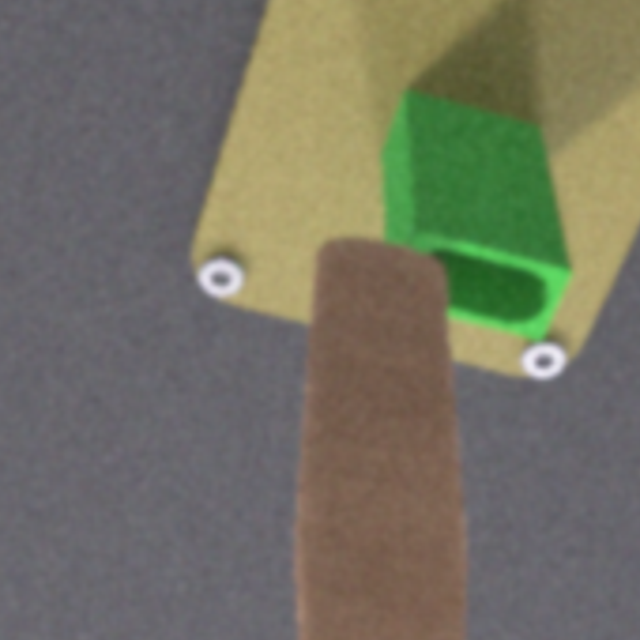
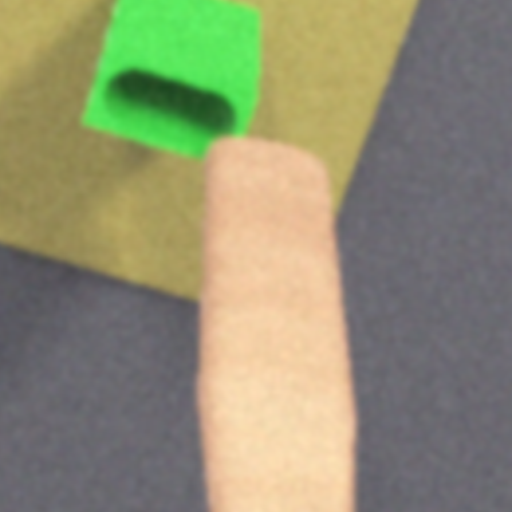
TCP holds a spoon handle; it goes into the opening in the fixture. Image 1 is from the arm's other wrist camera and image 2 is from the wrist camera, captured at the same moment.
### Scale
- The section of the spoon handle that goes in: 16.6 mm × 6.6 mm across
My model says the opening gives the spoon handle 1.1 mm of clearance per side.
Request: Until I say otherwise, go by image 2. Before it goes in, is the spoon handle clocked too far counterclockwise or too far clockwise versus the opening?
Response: counterclockwise
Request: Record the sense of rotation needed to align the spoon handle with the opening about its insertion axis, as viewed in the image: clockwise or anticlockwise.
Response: clockwise
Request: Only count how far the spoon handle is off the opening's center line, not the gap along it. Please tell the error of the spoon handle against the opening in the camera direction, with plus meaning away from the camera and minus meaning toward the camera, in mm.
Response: +5.0 mm
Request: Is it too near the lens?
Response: No
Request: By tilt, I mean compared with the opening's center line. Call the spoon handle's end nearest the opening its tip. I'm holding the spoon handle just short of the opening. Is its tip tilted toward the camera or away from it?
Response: Toward the camera.
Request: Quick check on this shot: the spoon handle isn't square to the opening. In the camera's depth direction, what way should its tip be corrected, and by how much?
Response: Away from the camera, 5°
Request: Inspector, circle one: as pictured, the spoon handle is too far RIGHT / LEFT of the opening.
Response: Right
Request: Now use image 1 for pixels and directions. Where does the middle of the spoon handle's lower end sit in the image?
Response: [379, 254]
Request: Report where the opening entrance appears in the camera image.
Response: [479, 286]
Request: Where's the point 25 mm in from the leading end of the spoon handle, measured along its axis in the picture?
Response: [380, 358]
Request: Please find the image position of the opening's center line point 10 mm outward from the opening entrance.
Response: [485, 331]
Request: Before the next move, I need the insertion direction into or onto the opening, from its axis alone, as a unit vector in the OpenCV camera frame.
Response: [0.00, -0.53, 0.85]
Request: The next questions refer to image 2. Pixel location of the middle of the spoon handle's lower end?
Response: [265, 154]
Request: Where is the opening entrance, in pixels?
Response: [170, 109]
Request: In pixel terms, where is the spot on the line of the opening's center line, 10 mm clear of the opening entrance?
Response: [166, 135]
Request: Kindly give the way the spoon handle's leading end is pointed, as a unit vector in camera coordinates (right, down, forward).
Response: [-0.02, -0.47, 0.88]
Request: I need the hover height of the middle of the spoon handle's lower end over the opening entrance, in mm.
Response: 1.4
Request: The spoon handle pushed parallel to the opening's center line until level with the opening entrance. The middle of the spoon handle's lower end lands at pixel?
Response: [265, 151]
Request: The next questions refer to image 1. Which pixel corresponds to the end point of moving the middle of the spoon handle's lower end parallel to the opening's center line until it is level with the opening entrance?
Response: [379, 248]
